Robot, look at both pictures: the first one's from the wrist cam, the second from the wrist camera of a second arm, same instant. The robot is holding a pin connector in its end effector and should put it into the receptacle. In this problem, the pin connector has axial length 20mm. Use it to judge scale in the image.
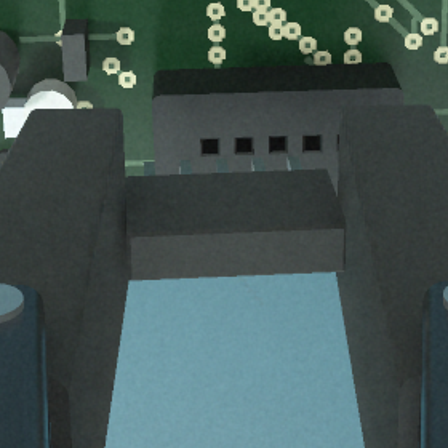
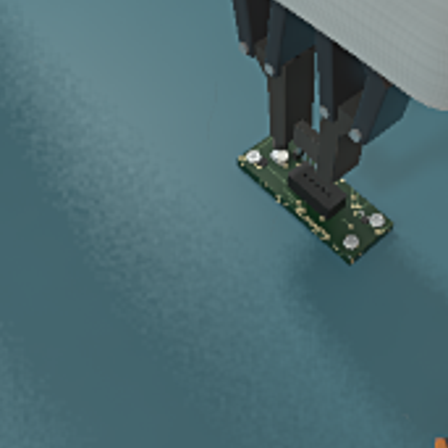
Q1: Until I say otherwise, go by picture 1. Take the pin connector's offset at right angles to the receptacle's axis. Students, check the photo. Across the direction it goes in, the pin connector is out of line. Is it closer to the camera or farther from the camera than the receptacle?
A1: Closer
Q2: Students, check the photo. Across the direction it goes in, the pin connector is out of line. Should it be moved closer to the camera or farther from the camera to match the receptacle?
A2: Farther
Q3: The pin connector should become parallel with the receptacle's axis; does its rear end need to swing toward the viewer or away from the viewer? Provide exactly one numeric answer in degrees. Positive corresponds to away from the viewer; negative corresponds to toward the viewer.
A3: -1
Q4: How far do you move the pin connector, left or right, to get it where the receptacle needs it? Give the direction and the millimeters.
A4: 5.9 mm right
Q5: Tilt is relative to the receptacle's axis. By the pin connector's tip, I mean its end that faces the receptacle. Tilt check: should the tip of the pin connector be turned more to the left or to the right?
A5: right
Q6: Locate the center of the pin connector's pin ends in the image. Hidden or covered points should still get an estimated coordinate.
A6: [221, 163]
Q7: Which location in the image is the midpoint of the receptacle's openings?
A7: [278, 145]
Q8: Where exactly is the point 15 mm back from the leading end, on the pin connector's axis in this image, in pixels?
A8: [233, 228]
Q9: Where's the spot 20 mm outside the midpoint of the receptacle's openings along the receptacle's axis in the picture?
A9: [291, 225]
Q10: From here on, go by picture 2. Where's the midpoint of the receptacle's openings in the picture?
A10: [317, 184]
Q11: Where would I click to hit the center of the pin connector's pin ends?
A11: [310, 163]
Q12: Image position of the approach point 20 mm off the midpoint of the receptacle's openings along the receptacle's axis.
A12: [320, 155]
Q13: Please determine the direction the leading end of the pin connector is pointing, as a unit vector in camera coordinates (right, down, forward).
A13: [-0.05, 0.46, 0.89]
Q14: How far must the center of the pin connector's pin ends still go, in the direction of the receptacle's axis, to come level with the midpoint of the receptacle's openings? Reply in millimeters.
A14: 7.6 mm
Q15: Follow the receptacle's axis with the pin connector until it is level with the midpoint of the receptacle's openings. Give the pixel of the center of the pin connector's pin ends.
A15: [309, 174]
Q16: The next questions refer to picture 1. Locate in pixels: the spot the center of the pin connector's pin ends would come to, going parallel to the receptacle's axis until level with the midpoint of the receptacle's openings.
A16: [219, 136]
